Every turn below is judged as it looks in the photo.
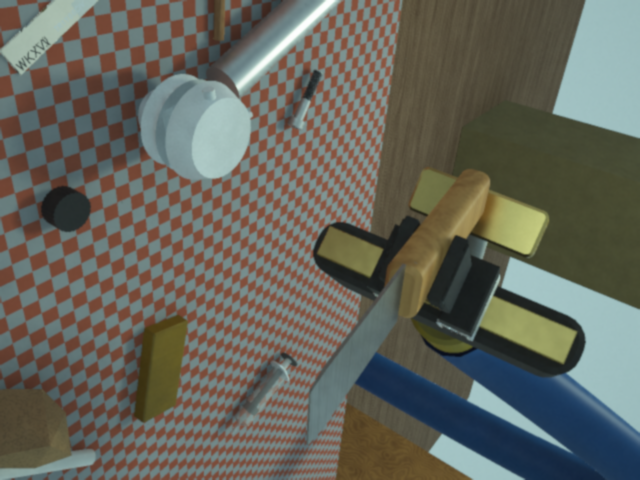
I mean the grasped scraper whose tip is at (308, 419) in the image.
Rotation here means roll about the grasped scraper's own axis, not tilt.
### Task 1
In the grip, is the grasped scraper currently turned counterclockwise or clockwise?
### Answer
counterclockwise

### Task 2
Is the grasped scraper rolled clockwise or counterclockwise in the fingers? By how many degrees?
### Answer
counterclockwise, 4°
